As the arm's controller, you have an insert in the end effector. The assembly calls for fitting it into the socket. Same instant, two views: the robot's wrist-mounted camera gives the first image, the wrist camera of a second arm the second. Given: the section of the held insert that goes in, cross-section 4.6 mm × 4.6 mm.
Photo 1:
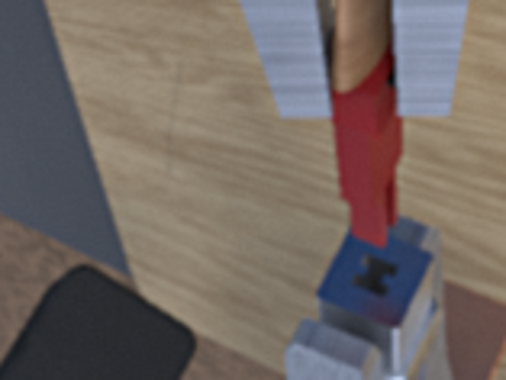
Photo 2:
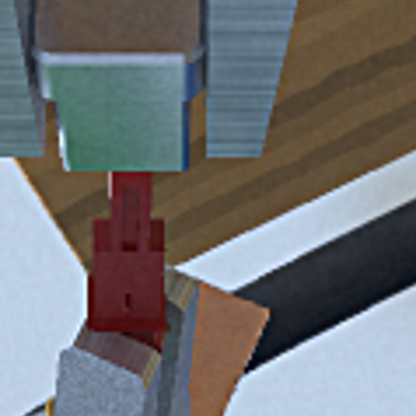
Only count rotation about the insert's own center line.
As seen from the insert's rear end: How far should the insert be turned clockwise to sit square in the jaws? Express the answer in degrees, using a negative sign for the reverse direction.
-26
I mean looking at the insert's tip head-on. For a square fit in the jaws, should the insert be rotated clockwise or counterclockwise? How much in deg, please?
clockwise, 26°
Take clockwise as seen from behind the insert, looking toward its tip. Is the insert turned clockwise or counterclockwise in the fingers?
clockwise
